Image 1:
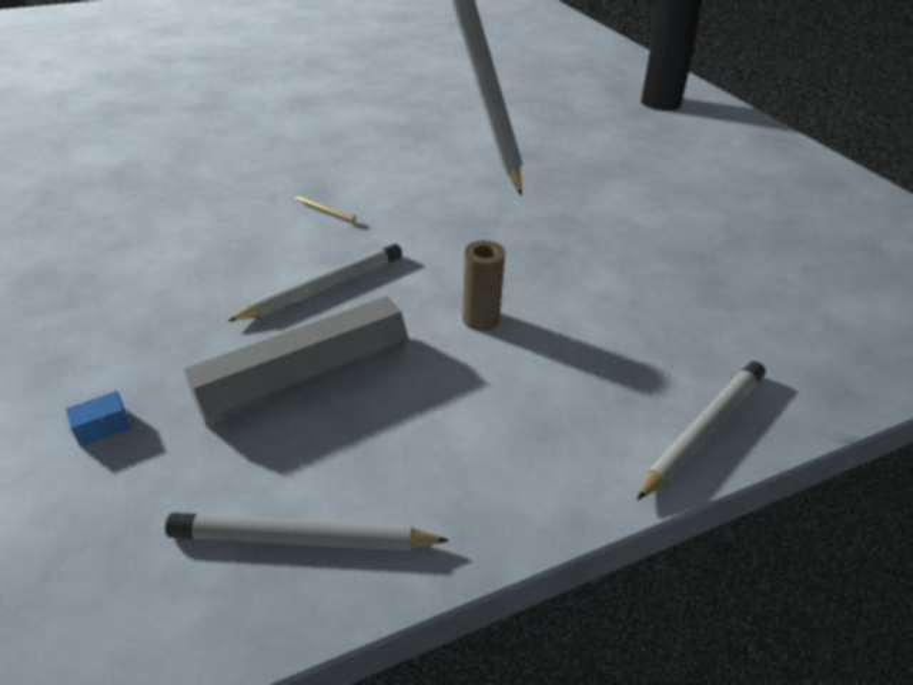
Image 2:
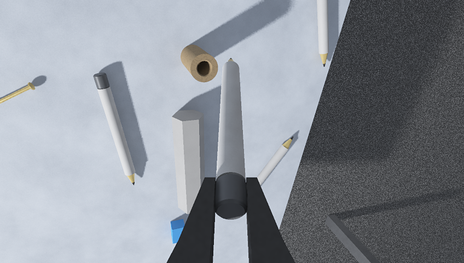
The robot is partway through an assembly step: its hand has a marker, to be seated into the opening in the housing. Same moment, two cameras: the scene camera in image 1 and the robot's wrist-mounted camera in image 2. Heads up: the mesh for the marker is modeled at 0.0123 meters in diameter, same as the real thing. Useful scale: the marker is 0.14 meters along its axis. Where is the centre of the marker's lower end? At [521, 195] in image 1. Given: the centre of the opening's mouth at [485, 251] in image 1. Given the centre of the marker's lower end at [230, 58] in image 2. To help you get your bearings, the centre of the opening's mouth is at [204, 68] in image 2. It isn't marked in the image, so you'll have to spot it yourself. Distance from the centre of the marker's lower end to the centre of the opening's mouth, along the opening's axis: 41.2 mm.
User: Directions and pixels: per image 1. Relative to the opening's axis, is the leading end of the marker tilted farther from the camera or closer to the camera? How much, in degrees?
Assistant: 7° closer
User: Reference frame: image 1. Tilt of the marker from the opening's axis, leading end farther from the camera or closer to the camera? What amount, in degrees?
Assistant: 7° closer
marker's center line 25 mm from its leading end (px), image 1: [509, 156]
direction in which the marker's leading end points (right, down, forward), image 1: [0.32, 0.79, 0.52]
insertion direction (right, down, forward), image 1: [-0.02, 0.75, 0.67]
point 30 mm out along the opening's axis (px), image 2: [212, 76]
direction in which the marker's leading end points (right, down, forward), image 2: [0.00, -0.62, 0.79]
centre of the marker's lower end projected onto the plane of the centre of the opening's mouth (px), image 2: [216, 50]
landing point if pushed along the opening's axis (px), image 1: [515, 252]
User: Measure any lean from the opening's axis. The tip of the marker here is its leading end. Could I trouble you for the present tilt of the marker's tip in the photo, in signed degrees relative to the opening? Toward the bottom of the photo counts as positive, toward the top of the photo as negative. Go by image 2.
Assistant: -12°
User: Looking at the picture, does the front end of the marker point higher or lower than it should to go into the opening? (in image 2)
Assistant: higher
